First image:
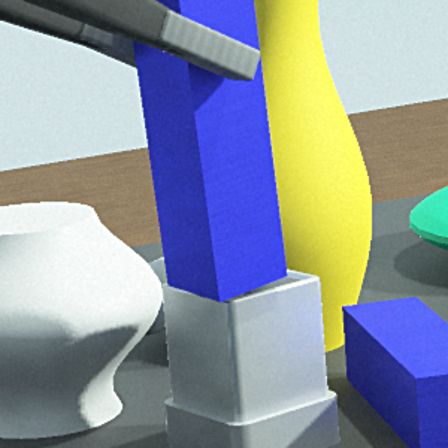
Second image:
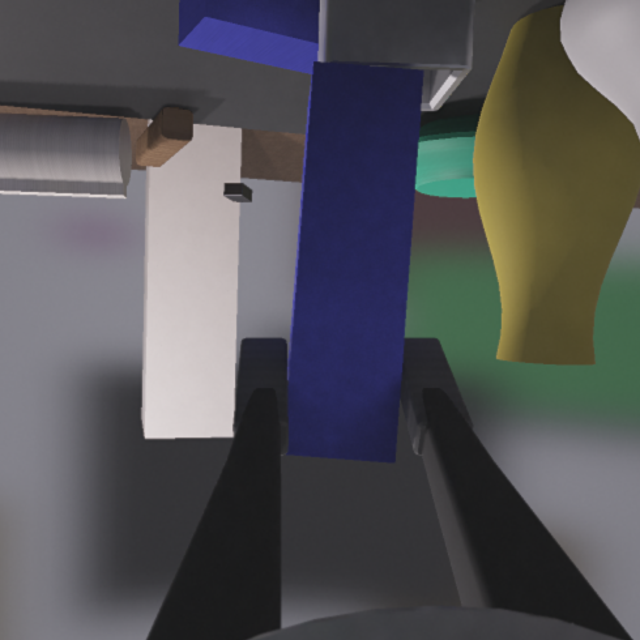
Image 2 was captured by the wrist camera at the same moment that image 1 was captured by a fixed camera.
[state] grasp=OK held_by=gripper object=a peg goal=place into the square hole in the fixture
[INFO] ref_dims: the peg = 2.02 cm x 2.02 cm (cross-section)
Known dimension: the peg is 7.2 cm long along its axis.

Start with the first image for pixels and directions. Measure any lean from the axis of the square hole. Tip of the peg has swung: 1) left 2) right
2
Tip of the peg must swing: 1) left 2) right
1
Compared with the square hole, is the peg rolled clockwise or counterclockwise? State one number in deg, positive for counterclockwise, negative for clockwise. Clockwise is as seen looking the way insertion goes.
0
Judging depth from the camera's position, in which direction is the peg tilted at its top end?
Toward the camera's position
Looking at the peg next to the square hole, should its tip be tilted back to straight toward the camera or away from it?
Its tip should be tilted back toward the camera.
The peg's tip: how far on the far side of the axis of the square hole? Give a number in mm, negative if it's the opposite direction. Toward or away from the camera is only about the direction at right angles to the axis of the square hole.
-10.2
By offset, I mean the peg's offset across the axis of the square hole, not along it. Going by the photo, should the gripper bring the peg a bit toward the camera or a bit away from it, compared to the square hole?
A bit away from the camera, 10.2 mm.
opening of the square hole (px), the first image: (240, 280)
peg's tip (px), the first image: (227, 280)
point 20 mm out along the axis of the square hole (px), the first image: (233, 199)
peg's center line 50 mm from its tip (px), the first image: (199, 74)
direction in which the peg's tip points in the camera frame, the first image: [0.14, 0.92, 0.36]
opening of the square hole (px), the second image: (387, 89)
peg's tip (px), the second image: (361, 88)
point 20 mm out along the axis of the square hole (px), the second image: (383, 186)
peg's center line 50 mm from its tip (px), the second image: (342, 341)
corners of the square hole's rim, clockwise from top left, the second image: (337, 68), (456, 72), (428, 107), (328, 104)
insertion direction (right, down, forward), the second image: [0.03, -1.00, -0.07]
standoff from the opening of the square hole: 2.8 mm
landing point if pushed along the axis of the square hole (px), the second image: (362, 74)
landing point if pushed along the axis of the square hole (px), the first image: (228, 292)
